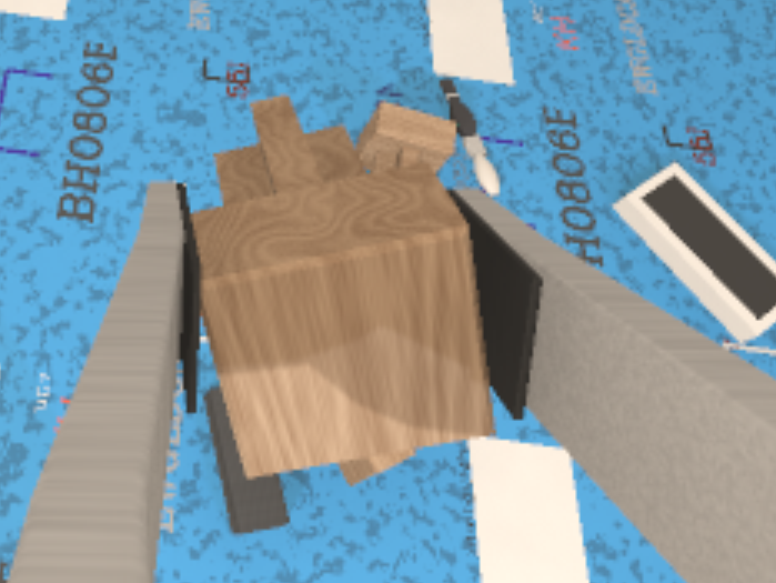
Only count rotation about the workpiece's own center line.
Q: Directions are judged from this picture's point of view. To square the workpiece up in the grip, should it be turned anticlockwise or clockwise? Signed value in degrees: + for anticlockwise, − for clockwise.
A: -16
